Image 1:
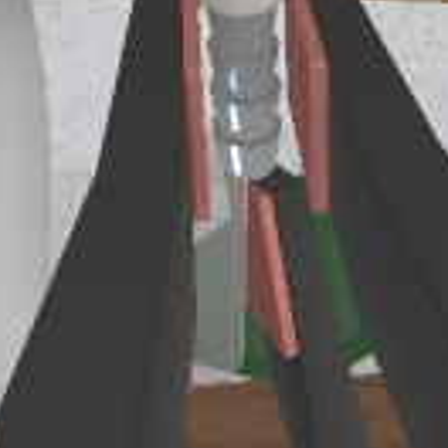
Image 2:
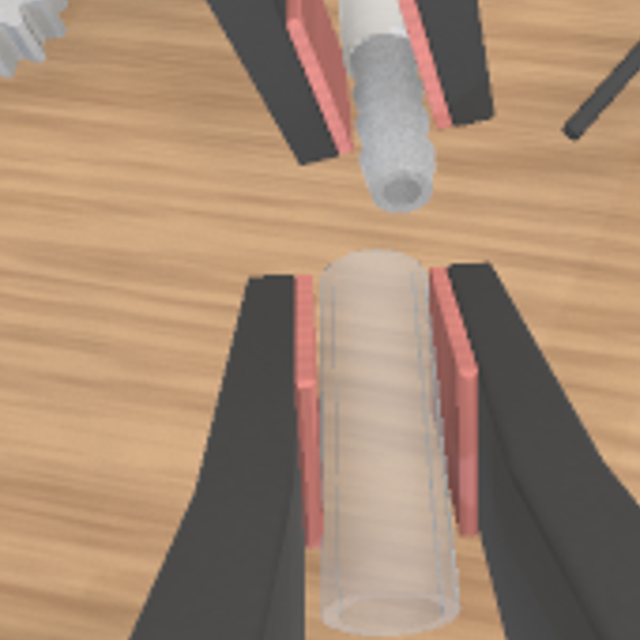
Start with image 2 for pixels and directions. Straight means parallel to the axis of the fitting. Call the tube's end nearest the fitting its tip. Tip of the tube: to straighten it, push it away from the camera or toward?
Away

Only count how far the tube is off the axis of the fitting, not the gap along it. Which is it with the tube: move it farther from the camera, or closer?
Move it closer to the camera, 7.4 mm.

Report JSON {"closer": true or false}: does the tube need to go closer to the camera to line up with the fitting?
{"closer": true}

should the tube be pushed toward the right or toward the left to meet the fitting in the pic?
toward the right

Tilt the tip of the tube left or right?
Left
